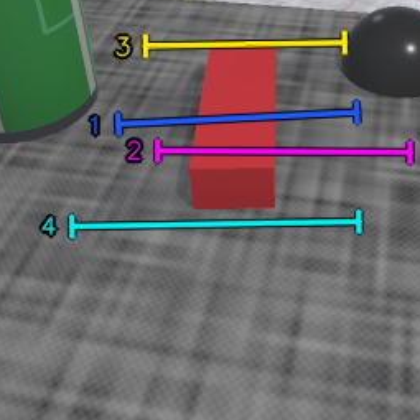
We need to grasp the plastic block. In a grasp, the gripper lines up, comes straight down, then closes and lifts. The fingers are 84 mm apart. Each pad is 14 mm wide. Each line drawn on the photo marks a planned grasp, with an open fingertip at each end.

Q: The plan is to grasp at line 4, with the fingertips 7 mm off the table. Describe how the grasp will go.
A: The fingers miss it, and close on air.
